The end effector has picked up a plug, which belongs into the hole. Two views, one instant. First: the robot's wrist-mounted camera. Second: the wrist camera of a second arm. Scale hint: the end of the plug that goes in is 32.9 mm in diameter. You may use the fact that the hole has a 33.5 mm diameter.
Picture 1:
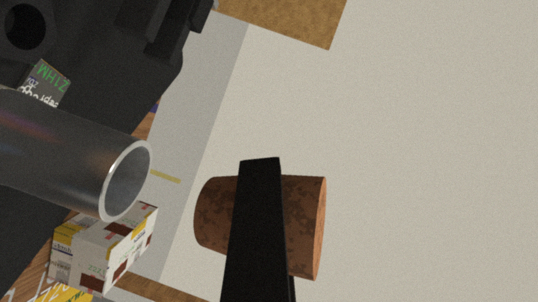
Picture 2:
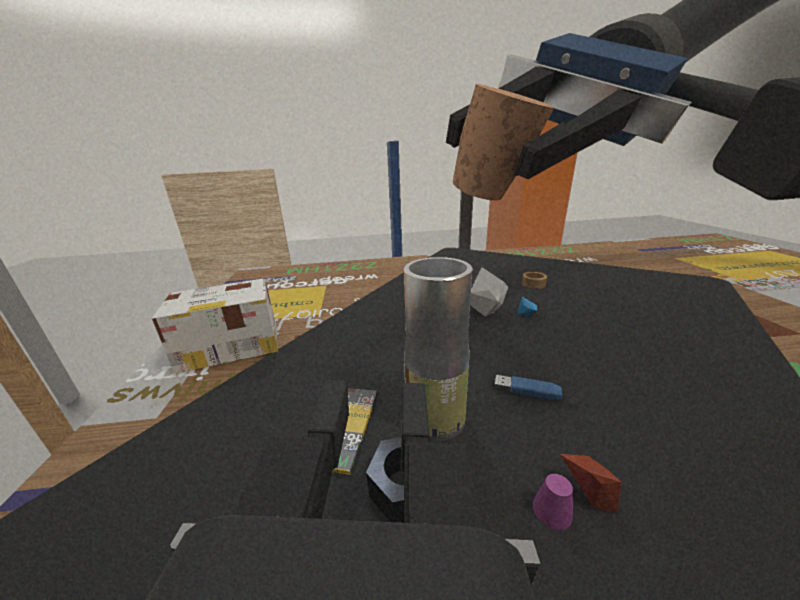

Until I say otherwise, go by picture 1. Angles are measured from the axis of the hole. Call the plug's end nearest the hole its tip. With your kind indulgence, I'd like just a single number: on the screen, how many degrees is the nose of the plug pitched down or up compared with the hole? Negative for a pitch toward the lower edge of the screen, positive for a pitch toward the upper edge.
-10.4°
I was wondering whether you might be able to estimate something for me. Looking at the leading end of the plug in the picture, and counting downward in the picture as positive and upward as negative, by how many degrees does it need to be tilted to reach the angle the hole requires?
-10.4°
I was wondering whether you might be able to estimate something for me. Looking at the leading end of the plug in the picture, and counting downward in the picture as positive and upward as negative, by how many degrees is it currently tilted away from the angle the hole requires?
+10.4°
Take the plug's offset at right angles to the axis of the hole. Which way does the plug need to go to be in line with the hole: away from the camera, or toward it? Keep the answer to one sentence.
It needs to go away from the camera.
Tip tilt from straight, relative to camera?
18.2° away from the camera.
